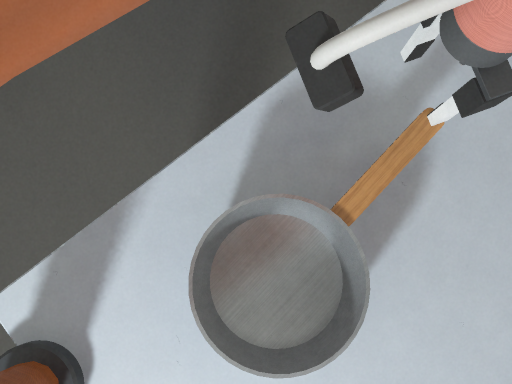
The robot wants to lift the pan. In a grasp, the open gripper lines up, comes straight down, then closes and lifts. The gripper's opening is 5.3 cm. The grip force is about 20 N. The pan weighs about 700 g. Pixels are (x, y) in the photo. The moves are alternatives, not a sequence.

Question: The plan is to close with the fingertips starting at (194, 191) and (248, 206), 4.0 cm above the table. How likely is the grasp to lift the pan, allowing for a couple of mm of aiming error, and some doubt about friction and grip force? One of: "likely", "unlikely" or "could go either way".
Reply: unlikely

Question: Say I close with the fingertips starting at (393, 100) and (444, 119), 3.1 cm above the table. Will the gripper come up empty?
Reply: Yes
